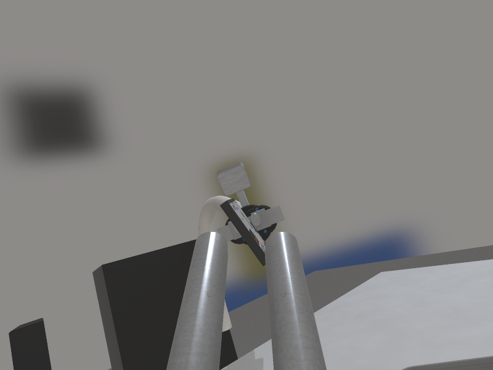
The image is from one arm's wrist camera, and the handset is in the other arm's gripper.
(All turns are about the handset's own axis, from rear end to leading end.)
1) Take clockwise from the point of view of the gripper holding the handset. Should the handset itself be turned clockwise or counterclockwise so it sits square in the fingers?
counterclockwise
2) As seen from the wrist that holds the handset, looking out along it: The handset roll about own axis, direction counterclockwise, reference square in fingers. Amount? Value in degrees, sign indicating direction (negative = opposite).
-15
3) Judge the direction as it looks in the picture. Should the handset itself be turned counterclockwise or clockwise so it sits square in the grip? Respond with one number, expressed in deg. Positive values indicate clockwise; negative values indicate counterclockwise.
15
